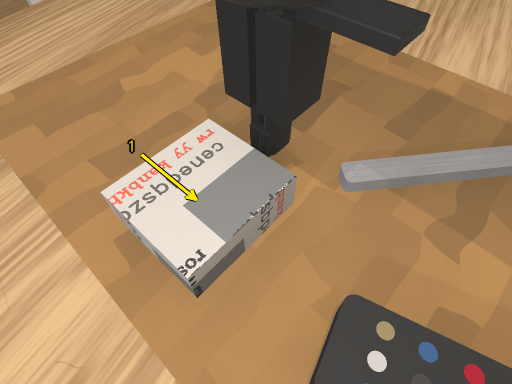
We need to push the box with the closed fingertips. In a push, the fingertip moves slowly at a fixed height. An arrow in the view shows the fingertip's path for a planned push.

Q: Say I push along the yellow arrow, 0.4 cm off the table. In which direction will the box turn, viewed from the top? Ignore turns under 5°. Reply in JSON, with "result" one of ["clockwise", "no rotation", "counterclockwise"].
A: {"result": "no rotation"}
